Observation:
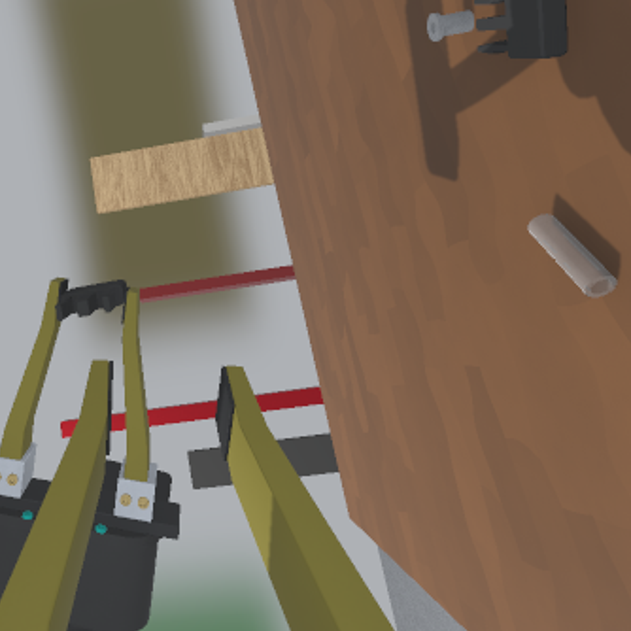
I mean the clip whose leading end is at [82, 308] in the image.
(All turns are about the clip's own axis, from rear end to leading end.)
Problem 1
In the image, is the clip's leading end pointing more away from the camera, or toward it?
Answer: toward
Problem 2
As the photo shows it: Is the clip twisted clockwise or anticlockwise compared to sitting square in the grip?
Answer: anticlockwise
